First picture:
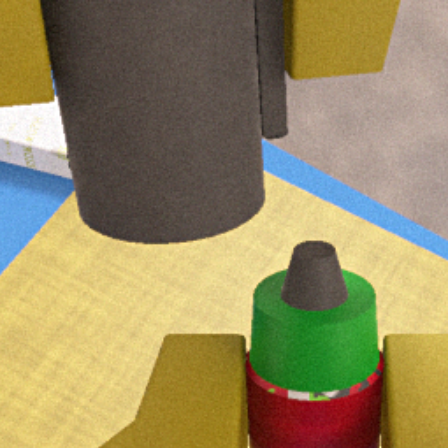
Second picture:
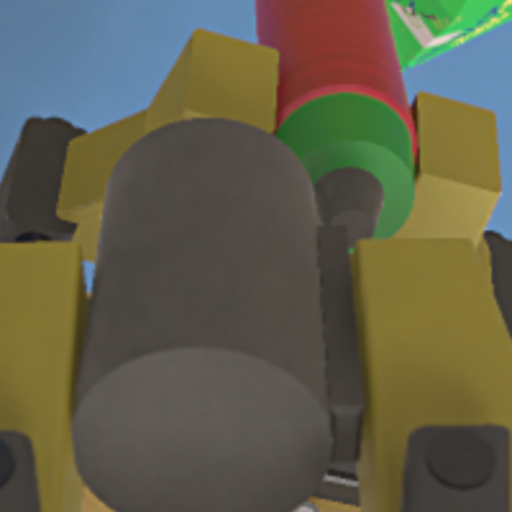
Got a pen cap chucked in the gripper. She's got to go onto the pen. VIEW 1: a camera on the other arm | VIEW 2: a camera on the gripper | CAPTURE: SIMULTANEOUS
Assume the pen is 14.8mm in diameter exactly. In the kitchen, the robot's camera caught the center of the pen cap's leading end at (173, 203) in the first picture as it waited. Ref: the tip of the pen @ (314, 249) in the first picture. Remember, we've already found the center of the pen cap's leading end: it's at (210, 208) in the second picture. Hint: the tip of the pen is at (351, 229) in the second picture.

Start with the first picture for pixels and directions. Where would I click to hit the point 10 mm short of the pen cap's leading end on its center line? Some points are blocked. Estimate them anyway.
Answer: (161, 106)
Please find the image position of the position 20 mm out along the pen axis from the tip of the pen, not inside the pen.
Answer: (314, 51)
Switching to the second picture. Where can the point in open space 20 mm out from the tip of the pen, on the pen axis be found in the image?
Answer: (371, 364)
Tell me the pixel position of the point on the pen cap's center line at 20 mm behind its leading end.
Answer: (204, 350)
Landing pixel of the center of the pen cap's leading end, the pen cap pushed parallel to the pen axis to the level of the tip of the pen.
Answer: (210, 181)
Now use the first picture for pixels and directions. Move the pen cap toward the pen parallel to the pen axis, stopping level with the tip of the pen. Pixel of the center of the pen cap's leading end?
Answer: (177, 244)
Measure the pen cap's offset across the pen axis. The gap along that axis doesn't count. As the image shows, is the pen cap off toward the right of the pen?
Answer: No
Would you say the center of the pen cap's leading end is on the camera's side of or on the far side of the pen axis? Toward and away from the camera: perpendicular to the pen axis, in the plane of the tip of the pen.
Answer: Far side
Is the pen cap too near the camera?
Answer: No
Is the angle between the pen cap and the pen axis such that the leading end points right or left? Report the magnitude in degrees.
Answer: 1° right
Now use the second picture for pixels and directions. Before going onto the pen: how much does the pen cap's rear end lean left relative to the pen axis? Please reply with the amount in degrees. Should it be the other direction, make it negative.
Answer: +1
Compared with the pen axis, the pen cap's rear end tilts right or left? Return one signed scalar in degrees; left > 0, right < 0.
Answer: +1
